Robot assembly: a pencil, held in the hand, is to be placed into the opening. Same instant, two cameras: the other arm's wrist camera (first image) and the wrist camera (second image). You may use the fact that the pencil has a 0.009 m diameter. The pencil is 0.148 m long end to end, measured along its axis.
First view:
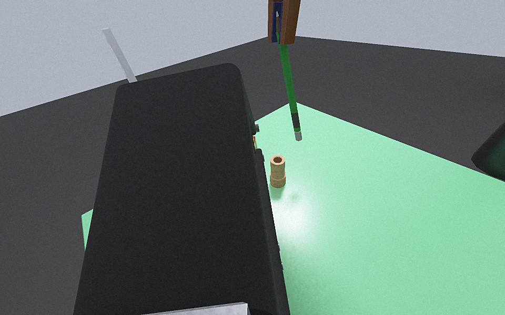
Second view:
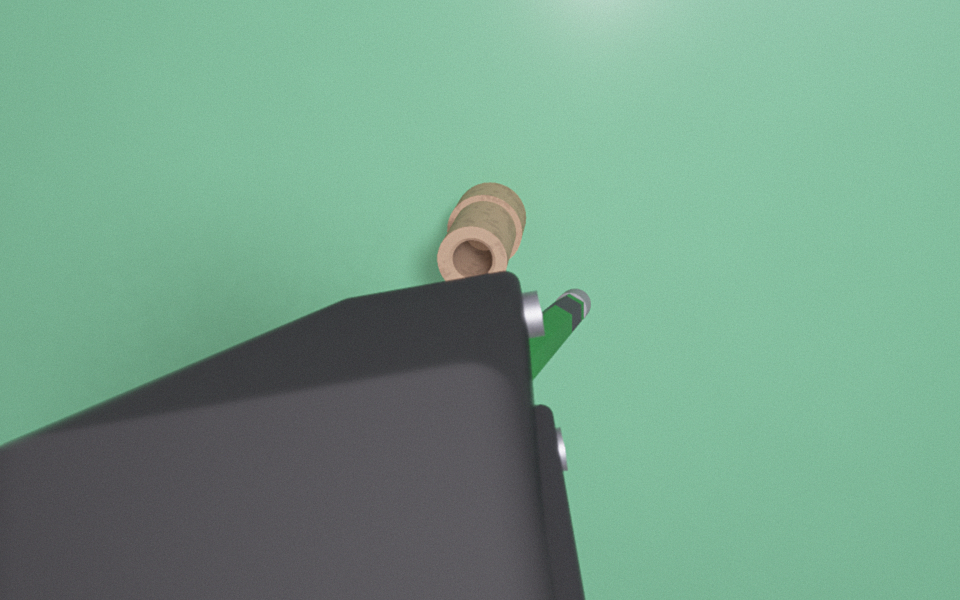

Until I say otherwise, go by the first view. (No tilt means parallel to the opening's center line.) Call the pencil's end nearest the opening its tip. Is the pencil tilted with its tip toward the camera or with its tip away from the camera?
It's tilted 8° with its tip toward the camera.
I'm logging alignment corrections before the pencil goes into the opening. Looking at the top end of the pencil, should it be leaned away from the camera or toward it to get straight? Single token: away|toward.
toward
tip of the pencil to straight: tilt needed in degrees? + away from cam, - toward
+8°
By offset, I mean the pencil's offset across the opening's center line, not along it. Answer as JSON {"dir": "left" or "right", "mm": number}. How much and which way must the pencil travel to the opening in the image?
{"dir": "left", "mm": 29}
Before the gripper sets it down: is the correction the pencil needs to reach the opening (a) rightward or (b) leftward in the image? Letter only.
b
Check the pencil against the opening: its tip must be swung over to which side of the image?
Left
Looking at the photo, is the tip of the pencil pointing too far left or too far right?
It's pointing too far right.
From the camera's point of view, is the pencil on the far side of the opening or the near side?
The far side
